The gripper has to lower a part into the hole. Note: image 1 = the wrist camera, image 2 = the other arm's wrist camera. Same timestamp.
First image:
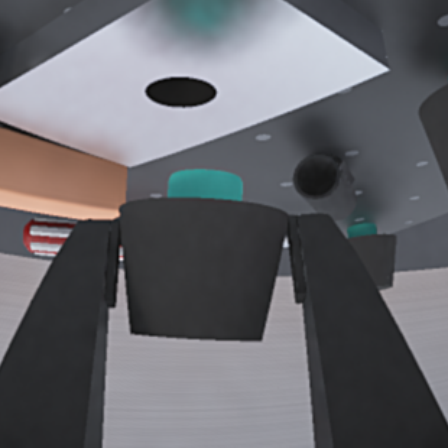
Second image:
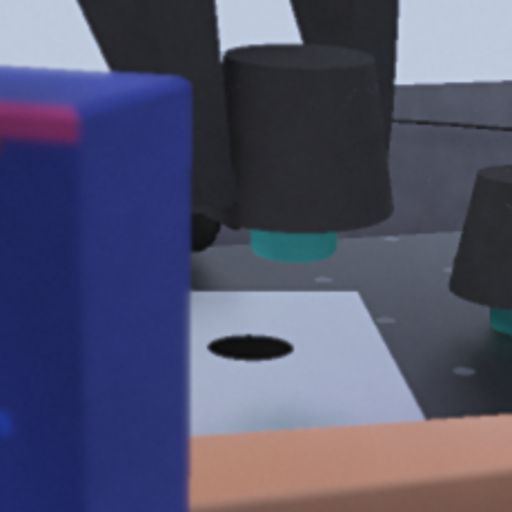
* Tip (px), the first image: (205, 178)
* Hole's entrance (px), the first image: (180, 93)
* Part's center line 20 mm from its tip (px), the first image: (200, 267)
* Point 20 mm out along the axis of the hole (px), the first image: (179, 176)
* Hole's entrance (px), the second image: (250, 347)
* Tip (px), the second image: (293, 249)
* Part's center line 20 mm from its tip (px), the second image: (296, 143)
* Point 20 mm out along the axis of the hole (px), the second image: (252, 243)
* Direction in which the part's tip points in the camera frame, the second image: [-0.04, 0.93, 0.36]
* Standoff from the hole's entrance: 0.0188 m
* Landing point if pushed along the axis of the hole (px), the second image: (290, 346)
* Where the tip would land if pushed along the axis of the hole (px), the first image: (205, 102)
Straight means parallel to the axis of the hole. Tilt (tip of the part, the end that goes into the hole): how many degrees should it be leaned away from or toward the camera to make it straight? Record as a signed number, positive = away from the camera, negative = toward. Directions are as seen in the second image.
-4°
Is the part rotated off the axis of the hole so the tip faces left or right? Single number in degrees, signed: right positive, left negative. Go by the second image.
0
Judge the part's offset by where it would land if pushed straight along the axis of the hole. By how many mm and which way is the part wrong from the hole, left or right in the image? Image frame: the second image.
7.5 mm right
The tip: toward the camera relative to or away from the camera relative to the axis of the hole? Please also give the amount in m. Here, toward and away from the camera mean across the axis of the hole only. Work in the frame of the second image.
0.0010 m away
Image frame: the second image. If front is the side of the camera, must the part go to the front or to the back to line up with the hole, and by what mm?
To the front, 1.0 mm.
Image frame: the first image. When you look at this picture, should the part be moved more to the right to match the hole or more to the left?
left
